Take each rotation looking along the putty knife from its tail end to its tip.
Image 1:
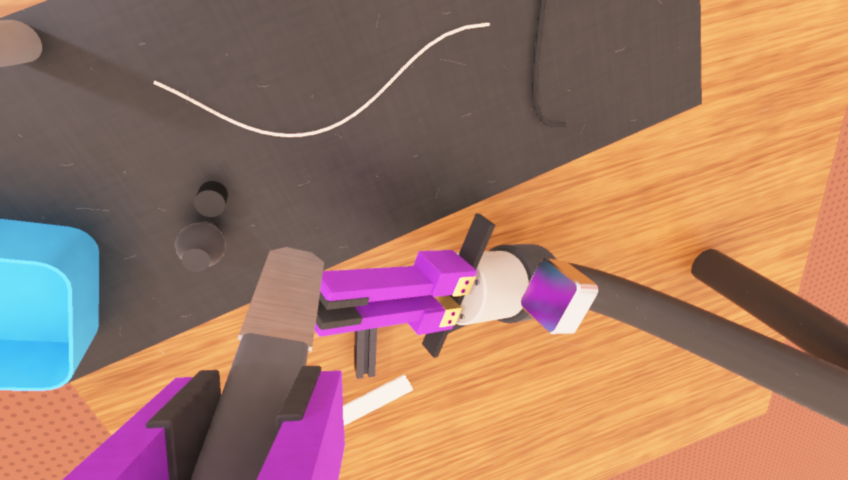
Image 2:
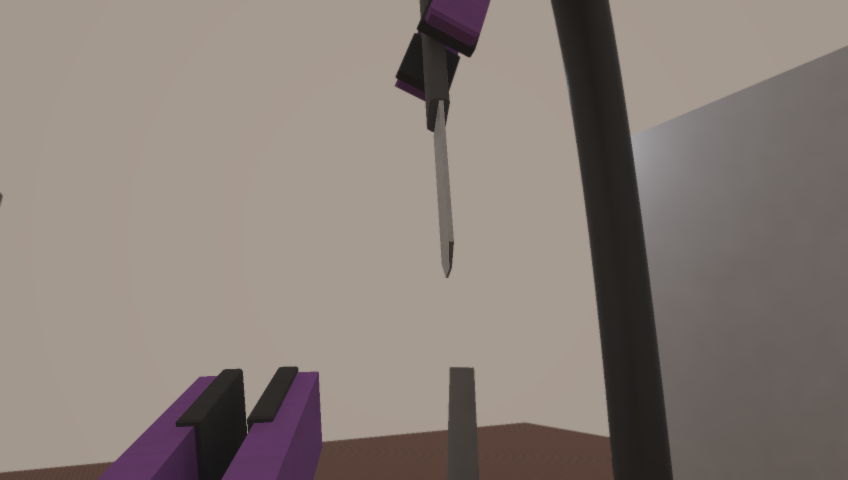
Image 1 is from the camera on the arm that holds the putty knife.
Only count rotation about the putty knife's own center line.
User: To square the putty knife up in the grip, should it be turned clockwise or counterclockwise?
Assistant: counterclockwise
